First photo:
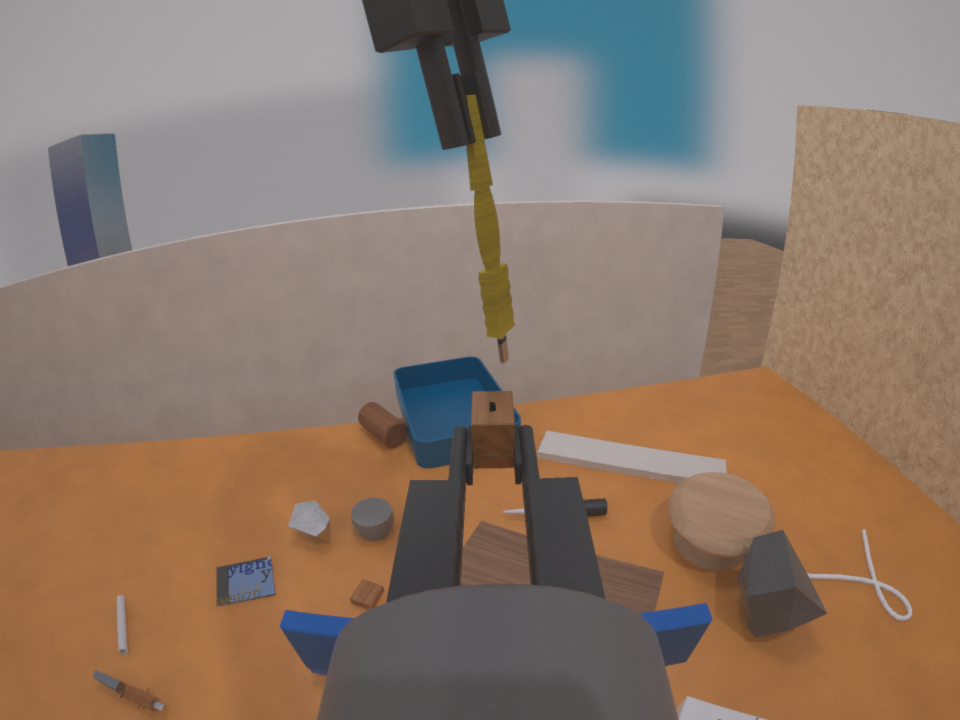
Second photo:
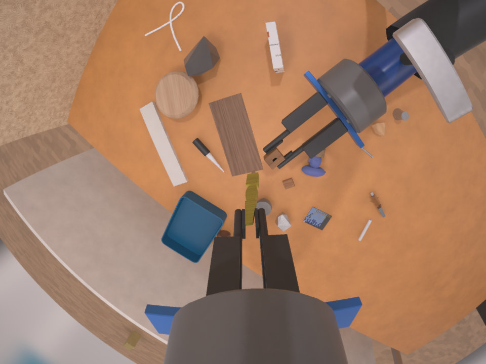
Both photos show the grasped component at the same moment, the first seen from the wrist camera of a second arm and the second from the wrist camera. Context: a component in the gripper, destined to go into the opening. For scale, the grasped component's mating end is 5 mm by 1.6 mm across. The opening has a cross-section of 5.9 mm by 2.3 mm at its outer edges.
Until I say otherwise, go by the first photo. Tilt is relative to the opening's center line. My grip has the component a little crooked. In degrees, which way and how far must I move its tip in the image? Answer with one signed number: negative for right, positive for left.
6.2°
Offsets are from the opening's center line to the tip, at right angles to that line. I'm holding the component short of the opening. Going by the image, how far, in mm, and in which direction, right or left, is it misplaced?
4.9 mm, right
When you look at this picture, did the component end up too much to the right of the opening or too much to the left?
right
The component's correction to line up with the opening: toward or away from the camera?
Toward
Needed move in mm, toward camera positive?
26.0 mm
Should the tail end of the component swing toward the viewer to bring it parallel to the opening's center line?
yes
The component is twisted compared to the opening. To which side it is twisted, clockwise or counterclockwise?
Clockwise
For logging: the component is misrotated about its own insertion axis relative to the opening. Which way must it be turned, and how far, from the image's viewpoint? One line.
counterclockwise 29.4 degrees
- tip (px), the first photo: [505, 361]
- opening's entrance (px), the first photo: [492, 406]
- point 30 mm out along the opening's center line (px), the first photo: [491, 336]
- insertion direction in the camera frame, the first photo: [0.03, 0.82, 0.57]
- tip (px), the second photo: [253, 170]
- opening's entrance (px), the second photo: [274, 159]
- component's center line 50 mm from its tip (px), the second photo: [251, 191]
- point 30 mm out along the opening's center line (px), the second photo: [276, 165]
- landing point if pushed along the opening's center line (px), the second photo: [253, 170]
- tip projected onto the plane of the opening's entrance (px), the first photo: [505, 365]
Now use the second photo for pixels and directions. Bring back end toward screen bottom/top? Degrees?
Toward screen top, 7.9°
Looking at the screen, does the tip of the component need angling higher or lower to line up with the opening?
Lower
